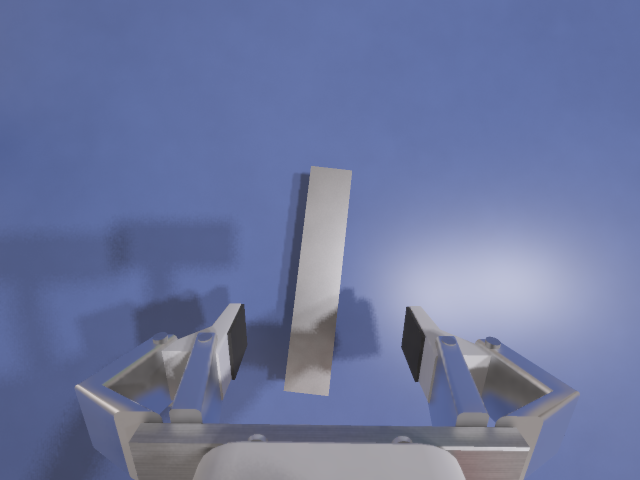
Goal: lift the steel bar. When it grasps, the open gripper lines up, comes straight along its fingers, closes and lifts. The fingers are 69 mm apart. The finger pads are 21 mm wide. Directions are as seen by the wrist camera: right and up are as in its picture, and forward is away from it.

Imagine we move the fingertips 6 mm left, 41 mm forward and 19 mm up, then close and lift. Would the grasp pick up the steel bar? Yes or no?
Yes
